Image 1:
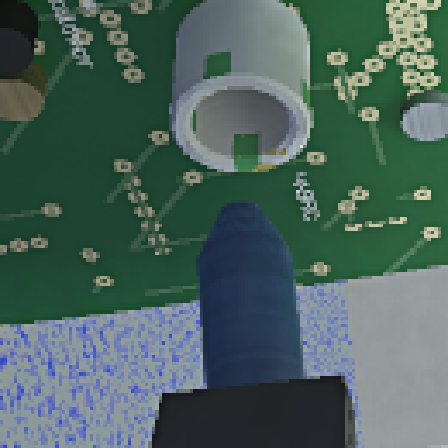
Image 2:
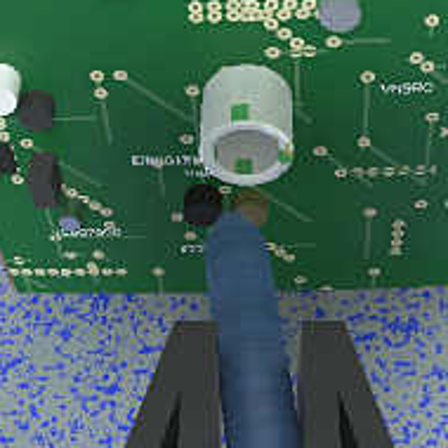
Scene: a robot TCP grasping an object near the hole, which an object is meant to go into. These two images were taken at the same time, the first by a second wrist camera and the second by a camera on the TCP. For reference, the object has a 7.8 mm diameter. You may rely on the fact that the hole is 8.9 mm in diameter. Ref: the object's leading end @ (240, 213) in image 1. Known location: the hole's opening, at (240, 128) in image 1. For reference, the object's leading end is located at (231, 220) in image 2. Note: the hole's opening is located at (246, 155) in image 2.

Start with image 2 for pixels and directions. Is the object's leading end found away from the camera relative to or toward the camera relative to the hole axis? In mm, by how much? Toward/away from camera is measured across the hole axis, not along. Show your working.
Image 2: tip at (231, 220), hole at (246, 155)
Image 1: tip at (240, 213), hole at (240, 128)
Let g be the gap along the axis, d the offset away from image 2's camera, and s the offset to the right in image 2
s ≈ -1.7 mm
In image 2 it looks 8.1 mm out along the axis: 0.73 g + 0.68 d + 0.01 s = 8.1
In image 1 it looks 0.2 mm across the axis (right is positive): -0.98 d + 0.2 s = 0.2
Solving: g = 11.6 mm, d = -0.6 mm
Answer: 0.6 mm toward
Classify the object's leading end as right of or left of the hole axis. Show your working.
Tip at (231, 220), hole at (246, 155)
Gap along the axis ≈ 11.6 mm
Pushed straight in, it lands at (233, 153)
Its miss has a component of 13.1 px left
Scale that way ≈ 7.5 px/mm
Offset = 13.1 / 7.5 = 1.7 mm
Answer: Left
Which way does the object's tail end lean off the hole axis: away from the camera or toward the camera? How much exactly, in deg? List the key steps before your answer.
If it were straight, the object would be seen about 51° from end-on
It's seen about 47° from end-on
Its tail end leans 51 - 47 = 4° toward the camera, so its tip points away from the camera
Answer: 4 degrees toward
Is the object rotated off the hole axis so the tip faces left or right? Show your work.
Tip at (231, 220)
30 mm back along its center line: (261, 427)
If it were straight, that would be at (226, 438)
The difference has a component of 34.5 px right
At about 9.52 px/mm, that's 34.5 / 9.52 = 3.6 mm
Its tail end leans asin(3.6 / 30) = 7° that way, so its tip points left
Answer: Left
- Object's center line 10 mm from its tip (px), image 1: (249, 317)
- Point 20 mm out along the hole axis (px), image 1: (236, 307)
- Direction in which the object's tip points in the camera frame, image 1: [-0.09, -0.77, 0.63]
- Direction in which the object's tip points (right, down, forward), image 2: [-0.12, -0.65, 0.75]
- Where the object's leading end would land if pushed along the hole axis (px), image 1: (242, 114)
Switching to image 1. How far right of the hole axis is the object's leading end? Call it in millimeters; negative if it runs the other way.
0.2
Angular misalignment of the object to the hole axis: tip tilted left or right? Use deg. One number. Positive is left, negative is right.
5
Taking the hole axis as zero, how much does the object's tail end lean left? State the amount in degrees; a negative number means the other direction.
-5
